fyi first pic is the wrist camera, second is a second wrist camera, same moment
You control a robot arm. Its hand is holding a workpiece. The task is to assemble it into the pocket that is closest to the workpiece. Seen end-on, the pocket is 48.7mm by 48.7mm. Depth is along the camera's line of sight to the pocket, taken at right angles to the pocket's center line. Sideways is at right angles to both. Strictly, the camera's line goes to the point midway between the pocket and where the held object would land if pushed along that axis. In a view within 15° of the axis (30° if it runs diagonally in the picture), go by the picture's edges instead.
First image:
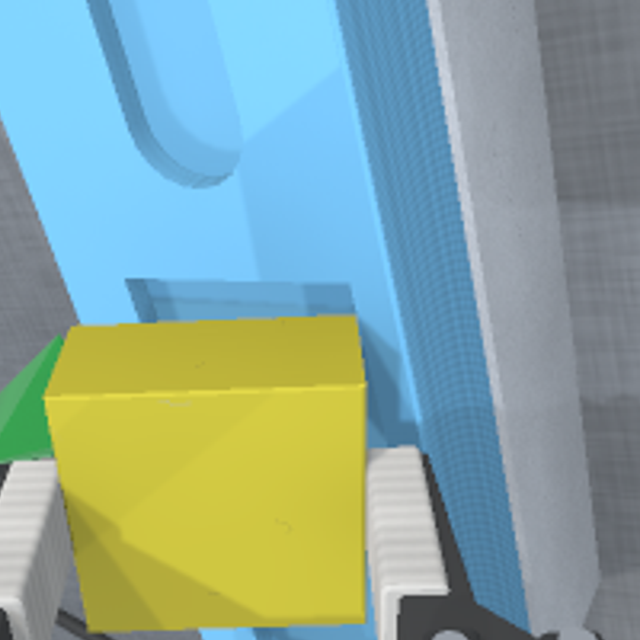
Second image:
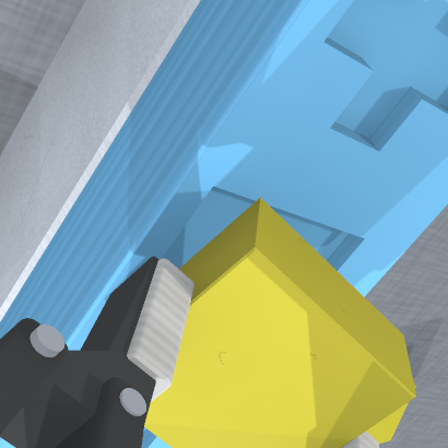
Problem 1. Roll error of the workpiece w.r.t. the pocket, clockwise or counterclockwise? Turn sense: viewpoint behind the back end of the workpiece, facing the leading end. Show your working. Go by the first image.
Across its leading end, its midline runs from [91, 442] to [356, 432]
Matched to the pocket, that would run from [97, 463] to [354, 410]
So it's rolled about 11° clockwise
So: Clockwise

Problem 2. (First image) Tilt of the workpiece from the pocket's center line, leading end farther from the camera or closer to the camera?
Farther

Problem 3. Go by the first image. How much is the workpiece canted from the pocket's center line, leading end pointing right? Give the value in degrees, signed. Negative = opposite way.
-20
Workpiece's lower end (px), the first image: [223, 437]
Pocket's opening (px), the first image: [262, 395]
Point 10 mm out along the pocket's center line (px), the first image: [235, 425]
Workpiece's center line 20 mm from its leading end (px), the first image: [217, 506]
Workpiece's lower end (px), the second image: [259, 329]
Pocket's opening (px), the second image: [237, 288]
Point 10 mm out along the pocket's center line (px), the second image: [252, 318]
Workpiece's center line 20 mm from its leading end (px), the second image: [254, 382]
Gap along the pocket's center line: 13.7 mm
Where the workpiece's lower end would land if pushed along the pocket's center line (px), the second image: [238, 288]
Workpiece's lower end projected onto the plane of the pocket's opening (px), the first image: [261, 395]
